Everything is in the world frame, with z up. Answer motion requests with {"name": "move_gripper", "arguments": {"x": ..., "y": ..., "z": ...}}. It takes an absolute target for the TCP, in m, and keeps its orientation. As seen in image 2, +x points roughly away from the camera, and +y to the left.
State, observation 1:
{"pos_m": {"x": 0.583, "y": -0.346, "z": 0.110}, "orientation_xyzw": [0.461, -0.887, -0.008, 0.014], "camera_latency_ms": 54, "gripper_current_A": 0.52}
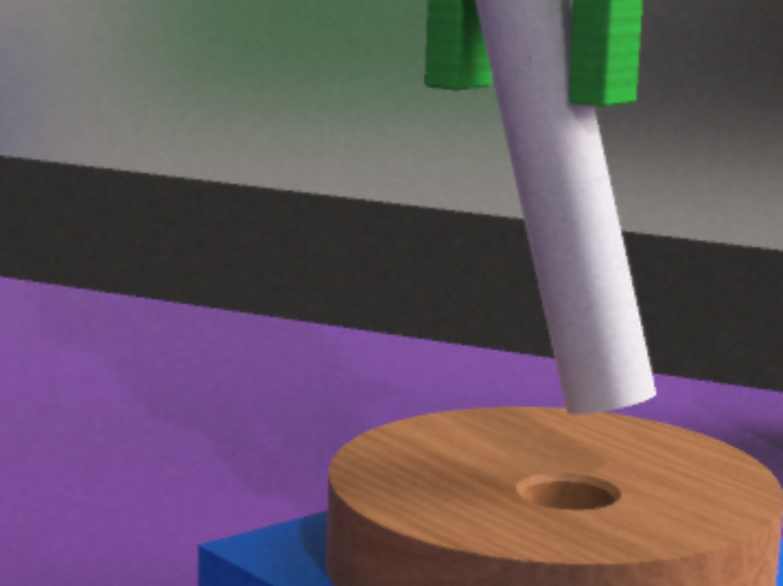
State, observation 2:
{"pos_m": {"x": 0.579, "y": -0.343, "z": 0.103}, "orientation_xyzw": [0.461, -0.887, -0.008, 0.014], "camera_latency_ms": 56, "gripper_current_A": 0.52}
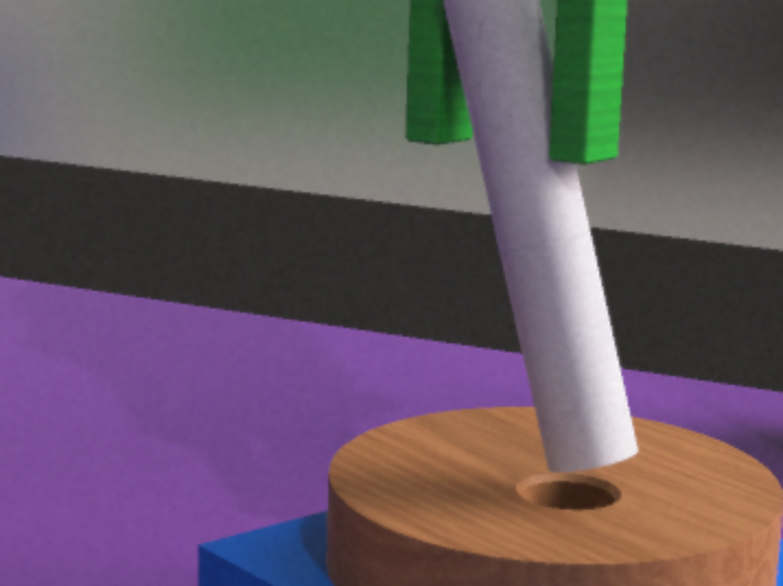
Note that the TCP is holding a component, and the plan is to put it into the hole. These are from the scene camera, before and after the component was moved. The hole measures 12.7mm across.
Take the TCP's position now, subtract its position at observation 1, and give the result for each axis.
{"x": -0.004, "y": 0.003, "z": -0.007}
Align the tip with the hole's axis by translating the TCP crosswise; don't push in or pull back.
{"name": "move_gripper", "arguments": {"x": 0.583, "y": -0.340, "z": 0.103}}
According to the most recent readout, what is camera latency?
56 ms
